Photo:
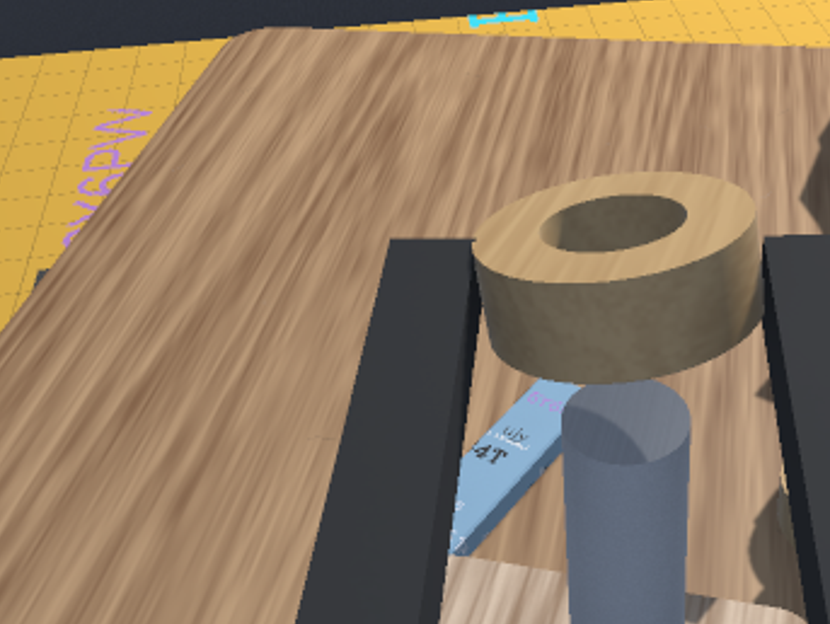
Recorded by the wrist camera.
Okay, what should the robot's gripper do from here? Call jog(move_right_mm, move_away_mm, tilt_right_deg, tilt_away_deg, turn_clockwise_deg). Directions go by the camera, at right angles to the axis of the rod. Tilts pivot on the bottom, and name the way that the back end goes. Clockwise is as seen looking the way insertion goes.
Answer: jog(-0.2, 0.0, 7, -12, 0)
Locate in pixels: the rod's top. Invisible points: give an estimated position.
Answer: (625, 418)
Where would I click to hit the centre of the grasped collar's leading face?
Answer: (626, 316)
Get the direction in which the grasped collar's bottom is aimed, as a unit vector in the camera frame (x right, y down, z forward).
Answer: [0.13, 0.92, 0.37]
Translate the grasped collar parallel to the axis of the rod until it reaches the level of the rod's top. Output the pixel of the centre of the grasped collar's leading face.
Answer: (627, 418)
